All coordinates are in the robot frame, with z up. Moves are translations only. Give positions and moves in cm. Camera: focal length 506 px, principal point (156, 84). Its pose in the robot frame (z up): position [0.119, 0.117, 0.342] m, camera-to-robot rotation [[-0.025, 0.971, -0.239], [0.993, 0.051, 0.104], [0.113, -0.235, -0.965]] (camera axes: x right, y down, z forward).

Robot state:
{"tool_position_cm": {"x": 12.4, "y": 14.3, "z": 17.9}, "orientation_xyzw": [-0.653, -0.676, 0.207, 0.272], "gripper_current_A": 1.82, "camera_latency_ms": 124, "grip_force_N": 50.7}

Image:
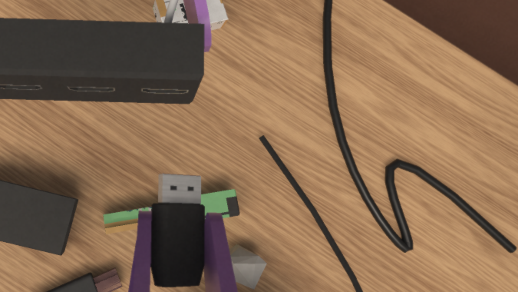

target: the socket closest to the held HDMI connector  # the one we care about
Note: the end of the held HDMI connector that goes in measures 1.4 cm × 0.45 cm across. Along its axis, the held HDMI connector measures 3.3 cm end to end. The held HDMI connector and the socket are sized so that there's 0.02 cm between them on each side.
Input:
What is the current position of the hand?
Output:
{"x": 12.4, "y": 14.3, "z": 17.9}
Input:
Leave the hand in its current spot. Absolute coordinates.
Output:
{"x": 12.4, "y": 14.3, "z": 17.9}
